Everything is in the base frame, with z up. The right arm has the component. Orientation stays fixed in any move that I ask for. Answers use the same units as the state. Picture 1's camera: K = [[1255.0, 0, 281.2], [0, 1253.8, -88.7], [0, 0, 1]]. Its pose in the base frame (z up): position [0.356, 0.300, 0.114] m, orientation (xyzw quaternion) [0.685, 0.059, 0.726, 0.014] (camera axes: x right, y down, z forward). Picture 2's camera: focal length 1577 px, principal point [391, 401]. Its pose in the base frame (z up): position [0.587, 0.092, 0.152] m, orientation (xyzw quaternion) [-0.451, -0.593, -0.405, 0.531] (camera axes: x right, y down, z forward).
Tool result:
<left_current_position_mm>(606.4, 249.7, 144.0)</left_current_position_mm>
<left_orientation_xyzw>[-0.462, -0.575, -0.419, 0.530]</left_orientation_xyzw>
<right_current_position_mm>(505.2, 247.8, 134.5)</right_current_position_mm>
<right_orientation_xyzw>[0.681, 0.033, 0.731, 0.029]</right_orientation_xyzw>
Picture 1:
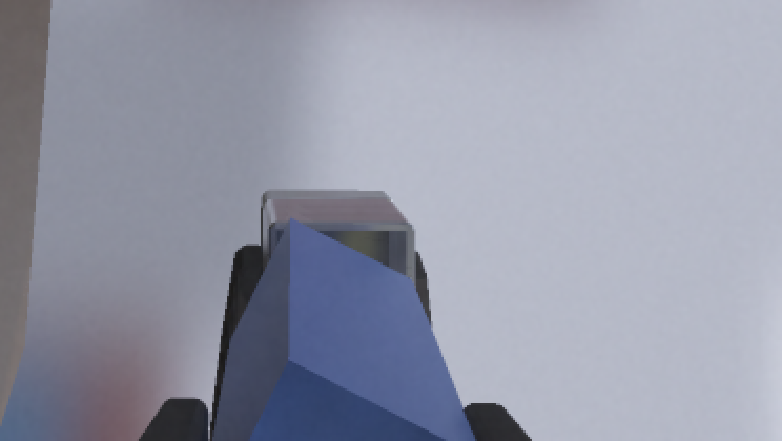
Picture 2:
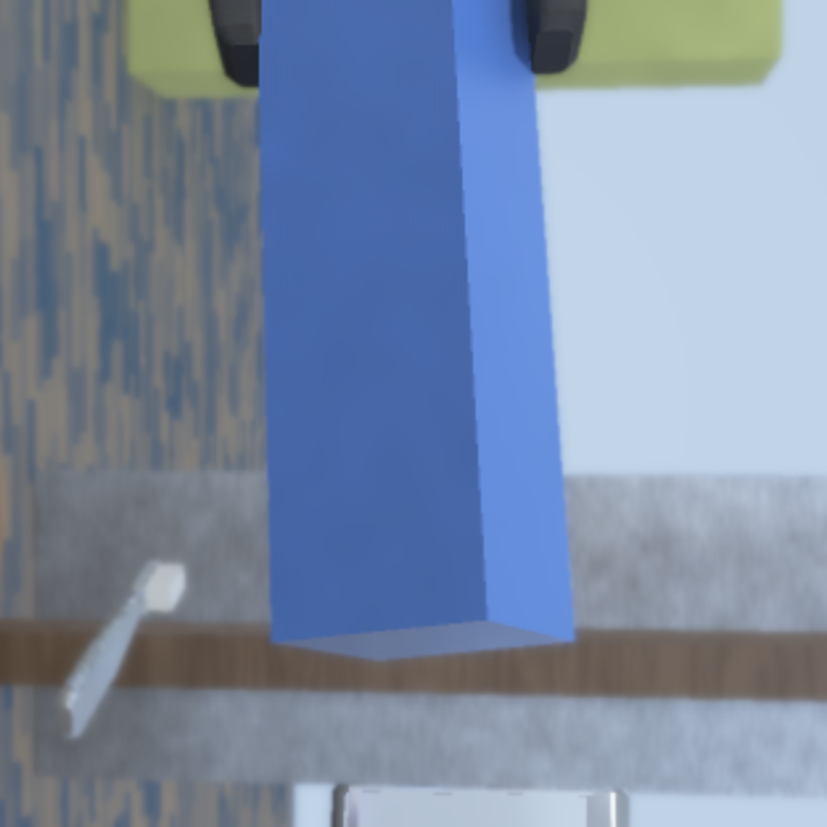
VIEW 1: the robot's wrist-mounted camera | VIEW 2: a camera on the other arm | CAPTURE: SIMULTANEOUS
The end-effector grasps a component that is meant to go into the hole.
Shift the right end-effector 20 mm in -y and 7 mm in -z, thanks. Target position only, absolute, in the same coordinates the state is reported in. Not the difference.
(505.2, 227.8, 127.5)
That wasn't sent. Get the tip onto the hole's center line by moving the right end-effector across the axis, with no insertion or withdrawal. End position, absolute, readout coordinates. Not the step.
(505.1, 246.9, 139.4)
